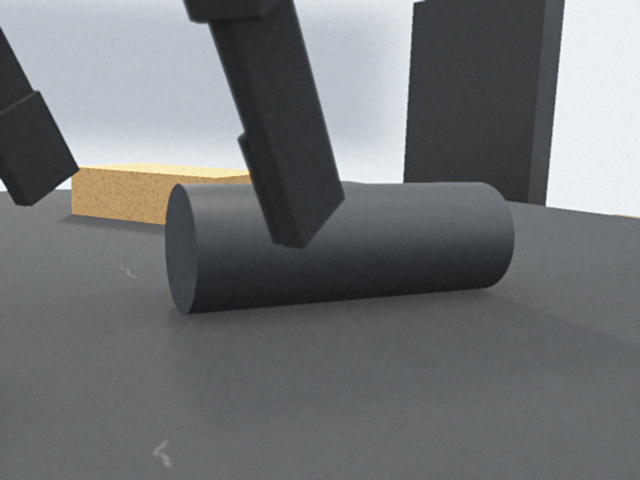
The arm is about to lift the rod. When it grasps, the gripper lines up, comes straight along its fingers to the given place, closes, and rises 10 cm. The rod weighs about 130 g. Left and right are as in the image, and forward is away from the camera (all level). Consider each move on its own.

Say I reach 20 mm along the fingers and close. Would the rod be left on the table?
Yes

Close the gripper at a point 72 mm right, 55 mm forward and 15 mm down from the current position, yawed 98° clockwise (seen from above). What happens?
A finger hits the rod on the way in.

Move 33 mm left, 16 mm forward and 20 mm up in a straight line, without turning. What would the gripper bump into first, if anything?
Nothing
